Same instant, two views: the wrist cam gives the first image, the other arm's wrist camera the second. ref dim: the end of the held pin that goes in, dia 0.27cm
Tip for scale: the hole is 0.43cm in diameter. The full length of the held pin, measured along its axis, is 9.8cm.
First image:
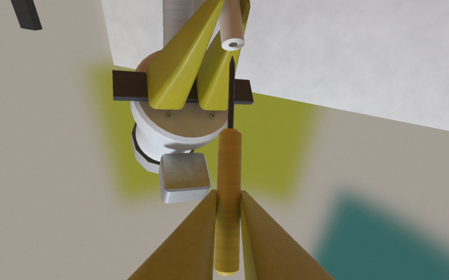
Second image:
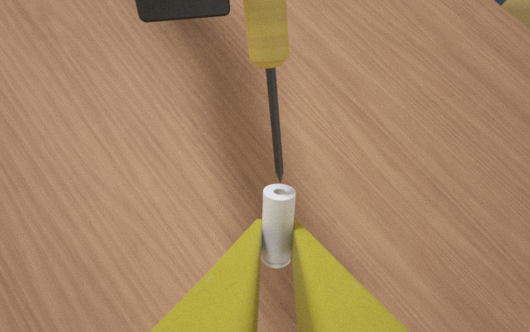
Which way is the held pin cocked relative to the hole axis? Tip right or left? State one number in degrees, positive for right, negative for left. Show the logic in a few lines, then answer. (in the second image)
Tip at (280, 182)
30 mm back along its center line: (272, 90)
If it were straight, that would be at (285, 89)
The difference has a component of 13.1 px left
At about 3.56 px/mm, that's 13.1 / 3.56 = 3.7 mm
Its tail end leans asin(3.7 / 30) = 7° that way, so its tip points right
Answer: +7

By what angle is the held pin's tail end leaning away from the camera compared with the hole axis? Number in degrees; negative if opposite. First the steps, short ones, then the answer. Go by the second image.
If it were straight, the held pin would be seen about 62° from end-on
It's seen about 59° from end-on
Its tail end leans 62 - 59 = 3° towards the camera, so its tip points away from the camera
Answer: -3

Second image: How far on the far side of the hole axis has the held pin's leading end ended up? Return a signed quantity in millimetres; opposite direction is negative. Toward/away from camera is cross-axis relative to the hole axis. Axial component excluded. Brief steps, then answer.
The second image: tip at (280, 182), hole at (279, 191)
The first image: tip at (232, 55), hole at (233, 44)
Let g be the gap along the axis, d the offset away from the second image's camera, and s the offset to the right in the second image
s ≈ 0.1 mm
In the second image it looks 2.9 mm out along the axis: 0.87 g + 0.5 d = 2.9
In the first image it looks 4.9 mm out along the axis: 0.87 g - 0.42 d + 0.25 s = 4.9
Solving: g = 4.6 mm, d = -2.1 mm
Answer: -2.1
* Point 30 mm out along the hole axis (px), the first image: (240, 105)
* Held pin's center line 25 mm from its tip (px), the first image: (231, 105)
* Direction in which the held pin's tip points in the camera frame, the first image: [0.03, -0.99, 0.16]
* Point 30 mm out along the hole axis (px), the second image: (284, 103)
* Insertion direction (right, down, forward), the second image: [-0.02, 0.90, 0.43]
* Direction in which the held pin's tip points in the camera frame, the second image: [0.11, 0.88, 0.47]
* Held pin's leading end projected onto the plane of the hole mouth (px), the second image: (279, 194)
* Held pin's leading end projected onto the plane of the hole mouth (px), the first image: (231, 47)
